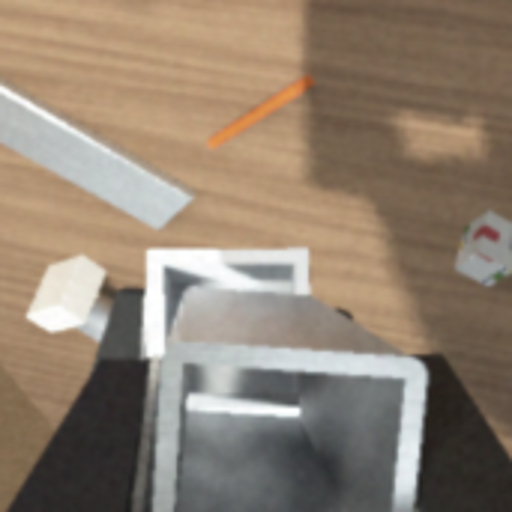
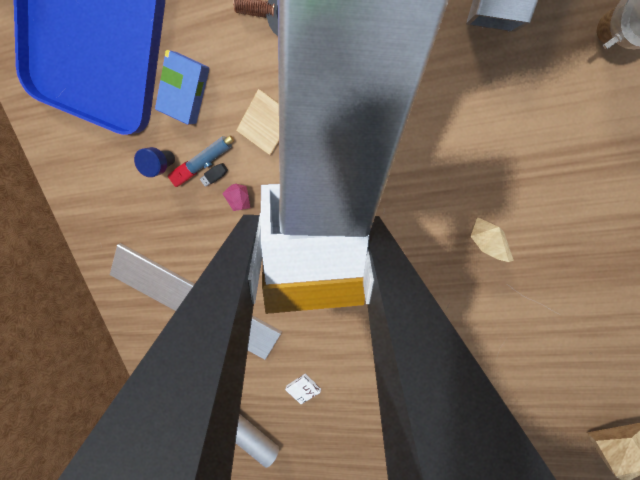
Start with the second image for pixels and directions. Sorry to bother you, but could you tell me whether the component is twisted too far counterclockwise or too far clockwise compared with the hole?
Clockwise

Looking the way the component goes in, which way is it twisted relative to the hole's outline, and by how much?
Clockwise, 5°

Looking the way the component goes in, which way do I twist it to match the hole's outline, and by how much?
Counterclockwise, 5°

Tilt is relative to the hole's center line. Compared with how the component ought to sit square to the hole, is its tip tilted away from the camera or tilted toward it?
Away from the camera

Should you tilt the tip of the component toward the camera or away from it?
toward

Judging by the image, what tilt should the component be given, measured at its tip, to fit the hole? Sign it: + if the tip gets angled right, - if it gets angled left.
4°

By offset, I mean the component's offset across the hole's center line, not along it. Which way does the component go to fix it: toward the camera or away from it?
Away from the camera, 7.3 mm.

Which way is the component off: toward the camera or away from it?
Toward the camera, 7.3 mm.

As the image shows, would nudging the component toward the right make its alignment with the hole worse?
Yes

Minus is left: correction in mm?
-4.9 mm

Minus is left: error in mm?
4.9 mm

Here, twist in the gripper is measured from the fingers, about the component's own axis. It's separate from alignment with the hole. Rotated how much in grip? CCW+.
-5°
